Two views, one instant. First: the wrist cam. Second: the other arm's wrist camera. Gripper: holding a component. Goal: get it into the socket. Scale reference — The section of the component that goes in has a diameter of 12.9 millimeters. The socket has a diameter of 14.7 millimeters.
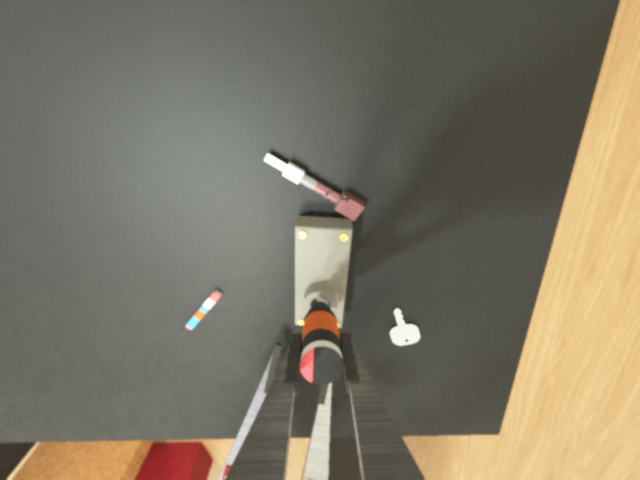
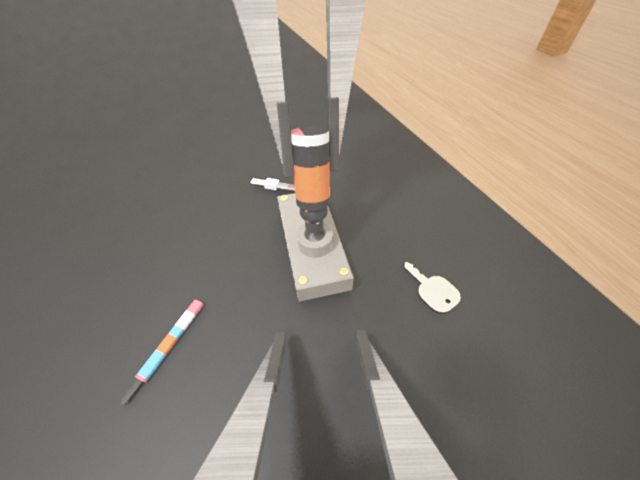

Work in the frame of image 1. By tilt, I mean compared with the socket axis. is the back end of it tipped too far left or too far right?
right
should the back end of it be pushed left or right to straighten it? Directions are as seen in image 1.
left
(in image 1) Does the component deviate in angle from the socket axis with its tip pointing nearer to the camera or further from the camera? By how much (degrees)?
Further, 18°
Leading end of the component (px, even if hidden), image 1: (319, 309)
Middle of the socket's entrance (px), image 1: (320, 305)
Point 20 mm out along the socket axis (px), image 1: (318, 325)
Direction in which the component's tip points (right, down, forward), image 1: [-0.02, -0.22, 0.98]
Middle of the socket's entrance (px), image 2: (314, 233)
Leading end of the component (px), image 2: (314, 229)
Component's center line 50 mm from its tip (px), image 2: (310, 159)
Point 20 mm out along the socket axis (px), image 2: (313, 213)
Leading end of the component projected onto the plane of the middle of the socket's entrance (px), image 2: (314, 232)
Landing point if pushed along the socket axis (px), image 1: (320, 305)
